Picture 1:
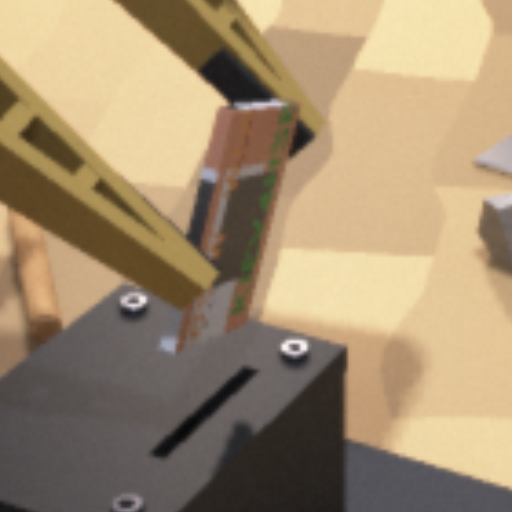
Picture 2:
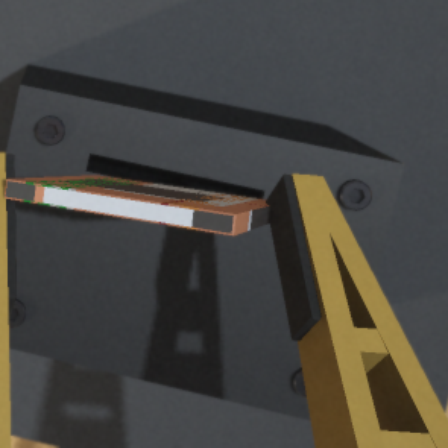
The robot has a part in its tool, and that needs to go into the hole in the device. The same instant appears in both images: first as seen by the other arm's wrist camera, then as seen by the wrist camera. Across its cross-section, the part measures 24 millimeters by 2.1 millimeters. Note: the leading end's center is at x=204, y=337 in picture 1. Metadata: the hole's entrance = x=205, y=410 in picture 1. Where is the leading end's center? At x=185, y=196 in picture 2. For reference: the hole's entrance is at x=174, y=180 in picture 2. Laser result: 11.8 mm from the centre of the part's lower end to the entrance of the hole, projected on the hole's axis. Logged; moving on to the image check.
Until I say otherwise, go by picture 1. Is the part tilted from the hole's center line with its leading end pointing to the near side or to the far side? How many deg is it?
near side, 16 degrees
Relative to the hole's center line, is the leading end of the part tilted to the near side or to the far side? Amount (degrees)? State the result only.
near side, 16 degrees
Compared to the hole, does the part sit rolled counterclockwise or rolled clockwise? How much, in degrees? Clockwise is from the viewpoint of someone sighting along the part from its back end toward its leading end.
counterclockwise, 6 degrees
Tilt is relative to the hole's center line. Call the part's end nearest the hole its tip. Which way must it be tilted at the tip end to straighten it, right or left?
right
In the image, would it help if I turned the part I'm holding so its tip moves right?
Yes
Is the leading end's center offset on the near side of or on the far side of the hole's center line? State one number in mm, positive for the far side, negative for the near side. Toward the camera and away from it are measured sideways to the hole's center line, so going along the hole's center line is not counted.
-0.1
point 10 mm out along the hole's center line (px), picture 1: x=203, y=348
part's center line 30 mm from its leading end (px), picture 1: x=257, y=119
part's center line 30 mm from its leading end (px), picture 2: x=119, y=205
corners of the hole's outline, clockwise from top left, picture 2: x=89, y=153, x=265, y=190, x=260, y=208, x=85, y=171
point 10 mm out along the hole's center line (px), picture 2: x=183, y=195
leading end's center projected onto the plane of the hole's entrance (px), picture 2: x=174, y=179
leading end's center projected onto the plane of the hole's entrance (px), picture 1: x=207, y=411
